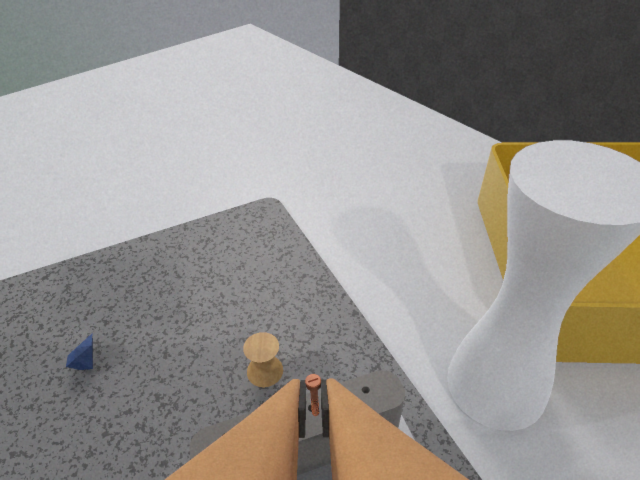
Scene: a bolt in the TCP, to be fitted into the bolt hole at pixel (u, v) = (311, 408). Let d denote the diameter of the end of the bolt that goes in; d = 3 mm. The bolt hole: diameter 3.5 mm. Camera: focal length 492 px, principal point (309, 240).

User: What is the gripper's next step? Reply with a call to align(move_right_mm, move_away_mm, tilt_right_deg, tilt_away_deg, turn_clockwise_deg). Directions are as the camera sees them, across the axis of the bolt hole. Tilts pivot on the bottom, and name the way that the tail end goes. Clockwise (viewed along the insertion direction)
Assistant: align(-1.4, 6.6, 1, -2, 0)
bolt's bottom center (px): (315, 412)
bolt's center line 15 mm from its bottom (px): (314, 391)
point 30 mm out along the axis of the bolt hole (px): (310, 367)
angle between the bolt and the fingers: 50°
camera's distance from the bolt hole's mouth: 21.5 cm
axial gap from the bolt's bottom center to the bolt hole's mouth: 8 mm
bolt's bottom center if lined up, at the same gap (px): (311, 397)
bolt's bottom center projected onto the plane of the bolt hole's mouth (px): (316, 423)
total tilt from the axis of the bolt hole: 3°
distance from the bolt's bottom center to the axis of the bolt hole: 7 mm
